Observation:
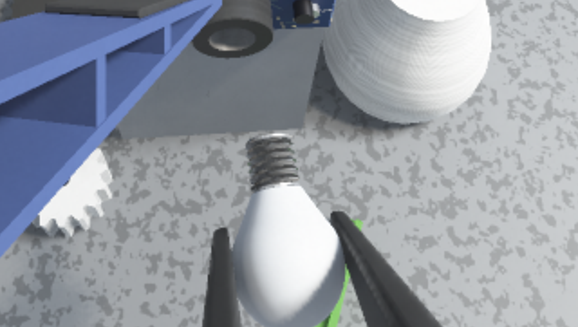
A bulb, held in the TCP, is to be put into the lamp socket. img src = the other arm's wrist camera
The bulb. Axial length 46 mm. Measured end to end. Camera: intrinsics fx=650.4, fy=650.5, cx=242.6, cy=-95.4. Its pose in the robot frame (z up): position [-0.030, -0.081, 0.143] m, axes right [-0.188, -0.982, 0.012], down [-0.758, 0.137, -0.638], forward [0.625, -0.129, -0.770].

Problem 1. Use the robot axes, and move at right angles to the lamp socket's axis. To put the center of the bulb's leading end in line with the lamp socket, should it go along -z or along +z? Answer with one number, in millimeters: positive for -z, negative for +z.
-0.3
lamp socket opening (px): (232, 39)
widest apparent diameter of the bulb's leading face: 47 px
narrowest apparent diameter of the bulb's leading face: 13 px

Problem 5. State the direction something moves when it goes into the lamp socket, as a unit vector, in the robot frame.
[0.99, -0.13, 0.00]
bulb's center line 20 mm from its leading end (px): (280, 216)

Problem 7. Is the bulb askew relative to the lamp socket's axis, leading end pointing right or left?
left

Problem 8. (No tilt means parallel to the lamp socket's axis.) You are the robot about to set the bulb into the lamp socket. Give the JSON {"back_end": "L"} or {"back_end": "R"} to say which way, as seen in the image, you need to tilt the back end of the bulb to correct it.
{"back_end": "L"}
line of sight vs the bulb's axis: 76 deg

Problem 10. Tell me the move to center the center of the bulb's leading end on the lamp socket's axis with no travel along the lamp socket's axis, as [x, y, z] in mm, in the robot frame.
[1.1, 8.5, 0.3]
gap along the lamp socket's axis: 31.9 mm

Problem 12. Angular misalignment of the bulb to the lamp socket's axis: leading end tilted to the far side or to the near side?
near side

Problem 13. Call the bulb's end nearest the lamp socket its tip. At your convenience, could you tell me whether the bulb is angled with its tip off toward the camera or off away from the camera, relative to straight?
Toward
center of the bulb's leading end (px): (268, 139)
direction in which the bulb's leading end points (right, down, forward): [-0.13, -0.81, 0.56]
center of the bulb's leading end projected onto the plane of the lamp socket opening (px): (259, 38)
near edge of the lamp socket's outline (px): (231, 28)
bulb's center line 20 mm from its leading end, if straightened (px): (275, 215)

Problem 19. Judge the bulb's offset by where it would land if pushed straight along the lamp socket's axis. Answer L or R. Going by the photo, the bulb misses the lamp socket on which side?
R

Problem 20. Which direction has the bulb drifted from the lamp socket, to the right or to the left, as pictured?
It has drifted to the right.
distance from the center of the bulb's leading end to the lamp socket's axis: 8.5 mm
